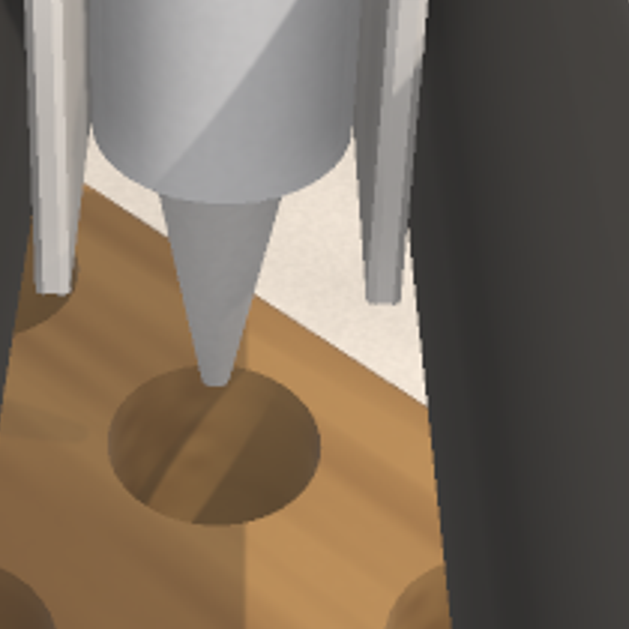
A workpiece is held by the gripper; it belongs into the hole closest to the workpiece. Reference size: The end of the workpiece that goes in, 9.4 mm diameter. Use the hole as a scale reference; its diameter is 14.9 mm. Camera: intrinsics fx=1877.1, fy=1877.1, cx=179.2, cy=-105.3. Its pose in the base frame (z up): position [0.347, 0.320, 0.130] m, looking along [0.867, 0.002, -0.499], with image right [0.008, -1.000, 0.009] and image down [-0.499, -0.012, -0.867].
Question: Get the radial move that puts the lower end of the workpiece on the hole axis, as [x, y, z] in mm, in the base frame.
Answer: [2.0, -0.1, 0.0]
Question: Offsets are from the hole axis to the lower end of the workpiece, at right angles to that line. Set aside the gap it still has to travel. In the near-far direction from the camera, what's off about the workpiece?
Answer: It's too near the camera.
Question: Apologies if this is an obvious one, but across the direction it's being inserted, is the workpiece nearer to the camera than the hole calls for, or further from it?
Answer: nearer
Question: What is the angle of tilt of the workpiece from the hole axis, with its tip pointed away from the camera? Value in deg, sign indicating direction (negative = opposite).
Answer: 0
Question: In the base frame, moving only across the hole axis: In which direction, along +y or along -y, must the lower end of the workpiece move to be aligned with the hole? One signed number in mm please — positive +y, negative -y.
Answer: 0
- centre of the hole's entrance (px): x=214, y=441
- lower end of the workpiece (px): x=215, y=376
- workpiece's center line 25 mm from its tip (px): x=223, y=69
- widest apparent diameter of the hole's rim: 213 px
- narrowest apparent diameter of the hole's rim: 160 px
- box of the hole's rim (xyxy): [107, 365, 320, 524]
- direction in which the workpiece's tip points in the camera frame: [-0.01, 0.87, 0.50]
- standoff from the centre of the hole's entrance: 8 mm
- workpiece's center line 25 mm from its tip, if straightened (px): x=223, y=69
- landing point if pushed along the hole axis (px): x=213, y=463
